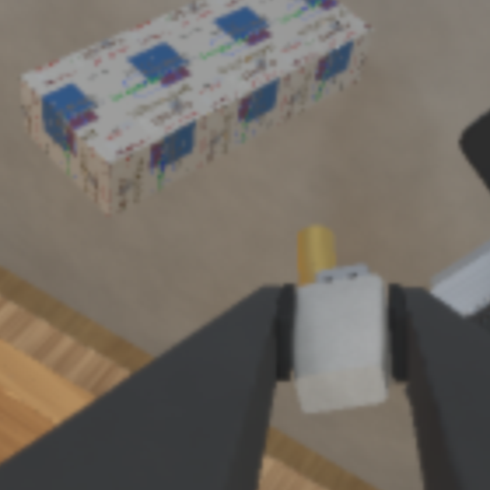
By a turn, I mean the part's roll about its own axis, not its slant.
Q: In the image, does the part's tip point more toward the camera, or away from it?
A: away
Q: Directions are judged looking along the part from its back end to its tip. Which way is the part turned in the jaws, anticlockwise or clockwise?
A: anticlockwise
